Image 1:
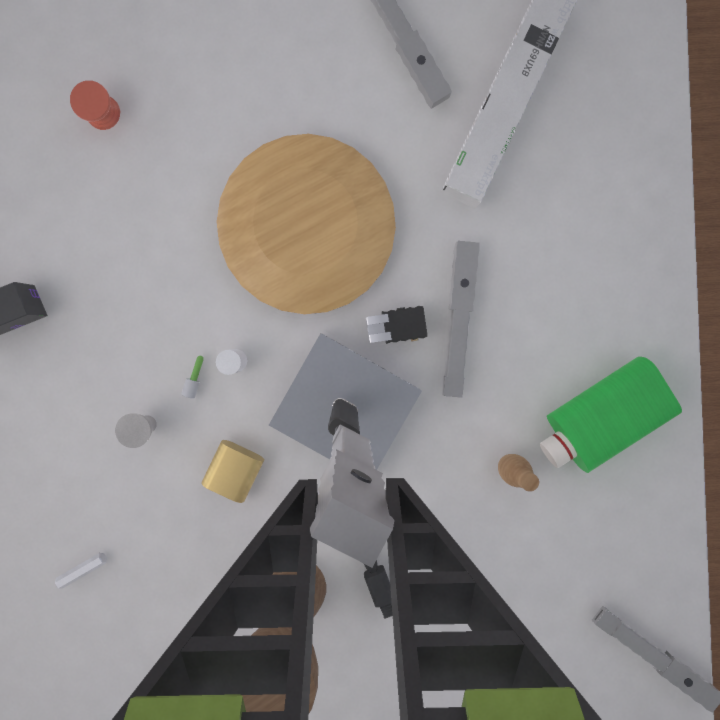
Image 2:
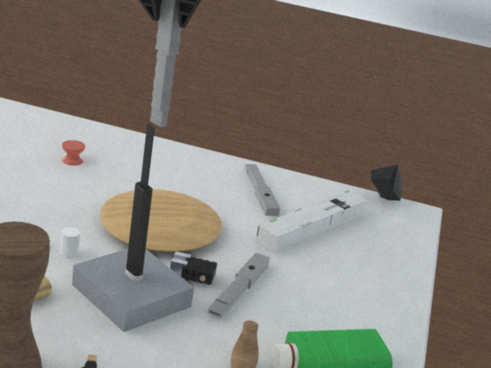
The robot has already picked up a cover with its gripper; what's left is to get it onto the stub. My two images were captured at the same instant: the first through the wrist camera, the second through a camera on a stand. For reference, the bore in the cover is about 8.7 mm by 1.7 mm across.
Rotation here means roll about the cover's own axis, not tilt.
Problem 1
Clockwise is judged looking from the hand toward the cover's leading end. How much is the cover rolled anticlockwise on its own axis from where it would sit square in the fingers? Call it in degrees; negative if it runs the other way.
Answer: -28
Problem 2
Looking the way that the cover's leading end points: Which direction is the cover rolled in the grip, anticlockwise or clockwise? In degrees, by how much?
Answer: Clockwise, 28°
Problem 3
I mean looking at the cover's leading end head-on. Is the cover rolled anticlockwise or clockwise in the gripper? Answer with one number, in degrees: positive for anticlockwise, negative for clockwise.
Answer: 28
